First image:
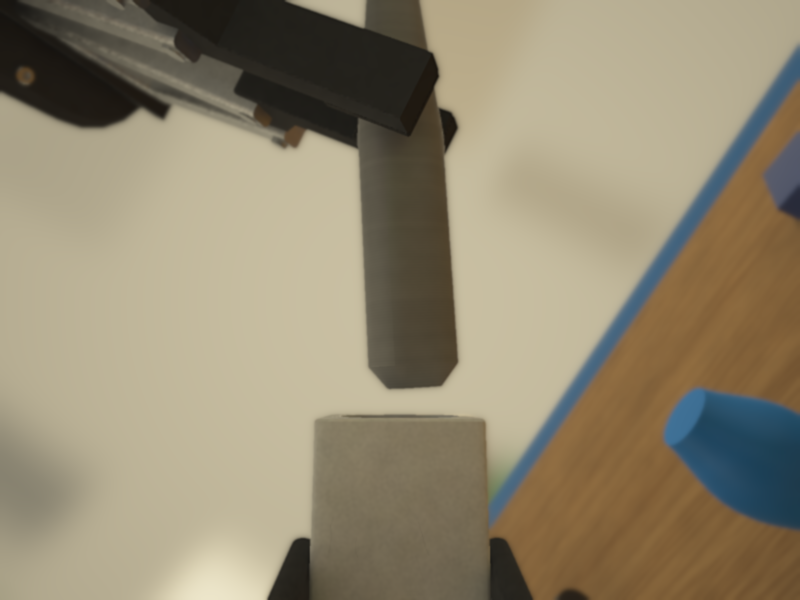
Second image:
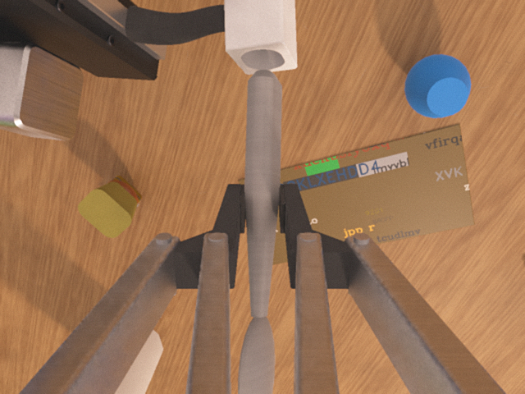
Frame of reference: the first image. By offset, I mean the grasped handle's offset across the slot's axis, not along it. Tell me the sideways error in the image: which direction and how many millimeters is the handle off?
Right, 2.6 mm

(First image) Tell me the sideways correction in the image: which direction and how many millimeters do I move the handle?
Left, 2.6 mm

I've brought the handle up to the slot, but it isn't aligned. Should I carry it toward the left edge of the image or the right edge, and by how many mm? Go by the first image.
The left edge, 2.6 mm

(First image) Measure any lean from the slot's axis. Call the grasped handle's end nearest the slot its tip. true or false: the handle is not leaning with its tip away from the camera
false

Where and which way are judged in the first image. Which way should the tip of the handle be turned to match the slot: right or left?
Left

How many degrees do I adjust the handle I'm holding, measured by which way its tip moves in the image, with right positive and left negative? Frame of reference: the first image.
-3°

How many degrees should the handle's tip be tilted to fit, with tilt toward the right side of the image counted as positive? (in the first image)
-3°
